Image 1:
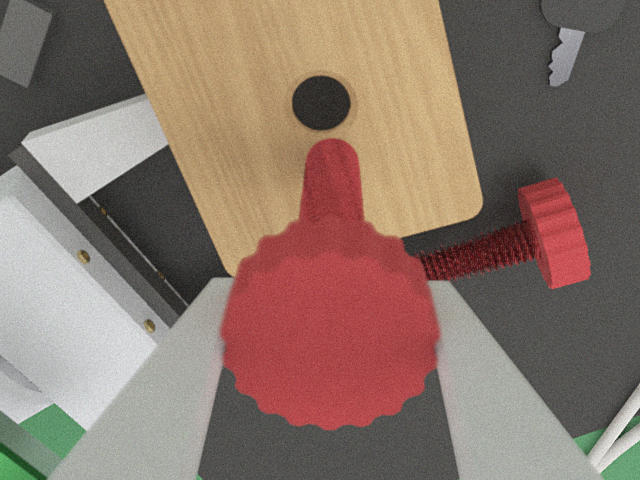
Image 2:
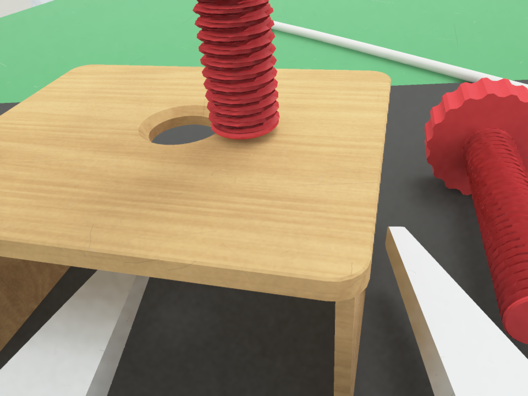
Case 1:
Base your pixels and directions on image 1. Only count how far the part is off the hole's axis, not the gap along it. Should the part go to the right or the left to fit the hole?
It should go to the left.

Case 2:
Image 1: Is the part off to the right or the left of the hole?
It's off to the right.

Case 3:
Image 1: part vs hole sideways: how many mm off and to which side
4 mm, right

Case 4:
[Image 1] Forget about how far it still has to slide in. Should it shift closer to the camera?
Yes

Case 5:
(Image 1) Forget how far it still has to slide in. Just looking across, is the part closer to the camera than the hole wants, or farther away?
farther away
